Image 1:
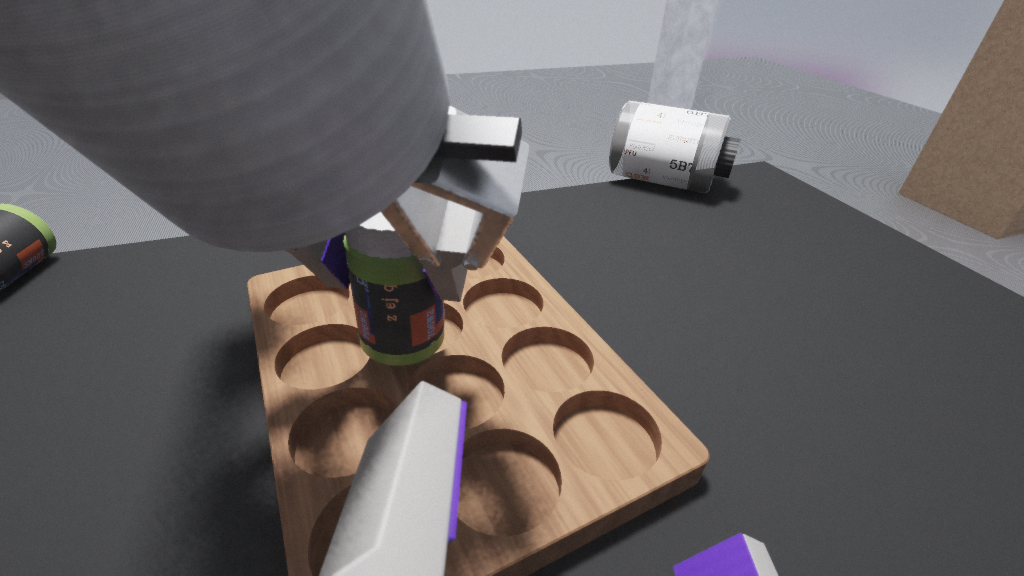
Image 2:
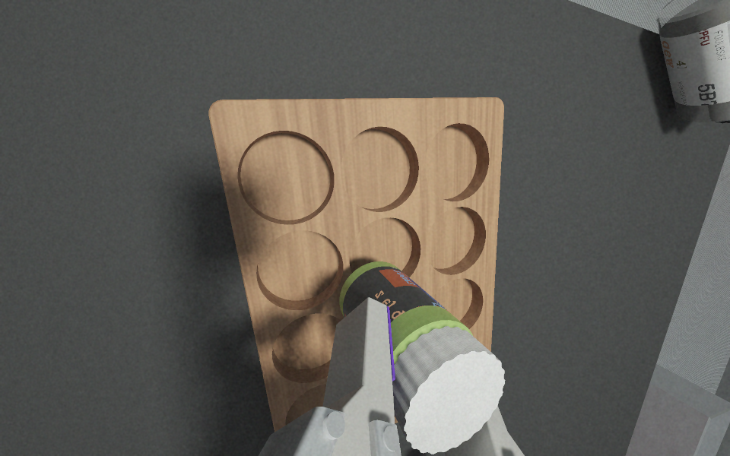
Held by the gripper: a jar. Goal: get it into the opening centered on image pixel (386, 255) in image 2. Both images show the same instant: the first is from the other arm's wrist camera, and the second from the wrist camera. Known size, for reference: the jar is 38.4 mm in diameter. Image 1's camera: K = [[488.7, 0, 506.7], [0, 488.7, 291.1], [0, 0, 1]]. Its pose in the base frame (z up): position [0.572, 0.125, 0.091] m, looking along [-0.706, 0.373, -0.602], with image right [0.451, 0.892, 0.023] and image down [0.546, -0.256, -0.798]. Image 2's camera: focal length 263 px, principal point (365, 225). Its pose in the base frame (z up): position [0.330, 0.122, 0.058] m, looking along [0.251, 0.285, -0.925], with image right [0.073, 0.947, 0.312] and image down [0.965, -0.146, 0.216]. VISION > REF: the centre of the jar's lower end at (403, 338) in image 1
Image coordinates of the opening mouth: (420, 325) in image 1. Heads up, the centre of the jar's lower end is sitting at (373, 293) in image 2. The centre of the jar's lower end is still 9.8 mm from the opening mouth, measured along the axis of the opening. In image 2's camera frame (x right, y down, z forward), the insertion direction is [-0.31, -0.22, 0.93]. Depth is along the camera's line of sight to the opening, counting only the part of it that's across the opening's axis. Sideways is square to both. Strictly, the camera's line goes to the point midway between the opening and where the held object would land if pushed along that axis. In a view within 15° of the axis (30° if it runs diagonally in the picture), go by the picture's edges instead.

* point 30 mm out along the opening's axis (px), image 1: (414, 278)
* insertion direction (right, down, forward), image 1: [-0.02, 0.80, 0.60]
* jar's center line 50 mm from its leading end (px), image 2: (423, 358)
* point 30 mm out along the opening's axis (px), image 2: (411, 275)
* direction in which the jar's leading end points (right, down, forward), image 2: [-0.34, -0.25, 0.91]
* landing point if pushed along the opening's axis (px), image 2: (367, 285)
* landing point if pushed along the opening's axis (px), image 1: (405, 353)
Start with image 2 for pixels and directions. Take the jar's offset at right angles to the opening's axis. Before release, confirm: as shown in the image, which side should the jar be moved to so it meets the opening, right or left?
Right
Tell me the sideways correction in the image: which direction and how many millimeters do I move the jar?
Right, 20 mm
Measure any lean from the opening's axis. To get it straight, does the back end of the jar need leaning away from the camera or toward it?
Toward the camera
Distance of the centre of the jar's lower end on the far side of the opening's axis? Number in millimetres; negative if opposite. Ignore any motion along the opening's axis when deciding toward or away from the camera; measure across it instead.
6
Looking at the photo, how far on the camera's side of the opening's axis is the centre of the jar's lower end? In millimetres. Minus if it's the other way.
-6
